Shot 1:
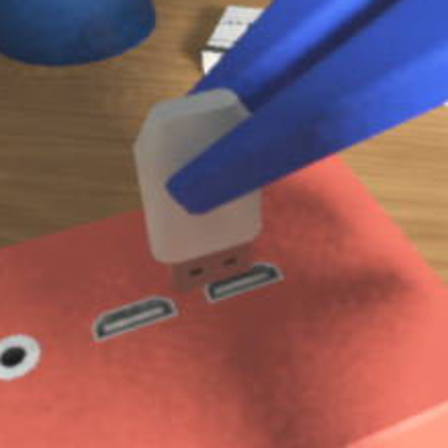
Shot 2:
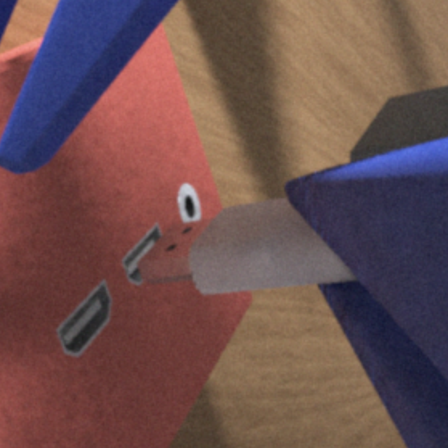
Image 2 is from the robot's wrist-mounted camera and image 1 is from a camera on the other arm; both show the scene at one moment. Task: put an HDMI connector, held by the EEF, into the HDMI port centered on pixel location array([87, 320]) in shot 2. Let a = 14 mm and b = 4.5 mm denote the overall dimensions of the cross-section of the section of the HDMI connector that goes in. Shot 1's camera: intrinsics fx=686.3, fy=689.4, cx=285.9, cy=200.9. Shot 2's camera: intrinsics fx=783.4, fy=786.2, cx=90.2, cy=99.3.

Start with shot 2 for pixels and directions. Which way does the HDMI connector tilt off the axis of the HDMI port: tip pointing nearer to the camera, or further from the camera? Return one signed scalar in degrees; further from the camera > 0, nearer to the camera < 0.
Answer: 0
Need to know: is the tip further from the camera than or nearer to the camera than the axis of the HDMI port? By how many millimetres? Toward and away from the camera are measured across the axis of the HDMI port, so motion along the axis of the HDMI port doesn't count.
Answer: Further, 4.9 mm
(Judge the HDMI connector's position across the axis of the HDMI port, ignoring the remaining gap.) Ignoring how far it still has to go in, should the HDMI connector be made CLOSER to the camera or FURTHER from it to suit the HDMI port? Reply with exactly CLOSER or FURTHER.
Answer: CLOSER
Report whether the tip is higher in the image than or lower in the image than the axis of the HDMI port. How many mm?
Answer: Higher, 8.3 mm
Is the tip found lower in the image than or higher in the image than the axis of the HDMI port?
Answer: Higher
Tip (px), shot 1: (210, 274)
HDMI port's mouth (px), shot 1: (241, 279)
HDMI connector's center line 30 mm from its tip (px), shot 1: (197, 139)
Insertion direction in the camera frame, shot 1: [-0.01, 0.74, 0.67]
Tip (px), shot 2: (159, 256)
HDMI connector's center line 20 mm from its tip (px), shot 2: (285, 239)
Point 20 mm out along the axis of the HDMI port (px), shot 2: (207, 310)
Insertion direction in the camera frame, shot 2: [-0.83, 0.22, 0.52]
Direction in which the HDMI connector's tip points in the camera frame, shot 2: [-0.83, 0.22, 0.52]
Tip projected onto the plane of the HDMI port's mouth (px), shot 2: (99, 263)
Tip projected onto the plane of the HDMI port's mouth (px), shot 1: (213, 313)
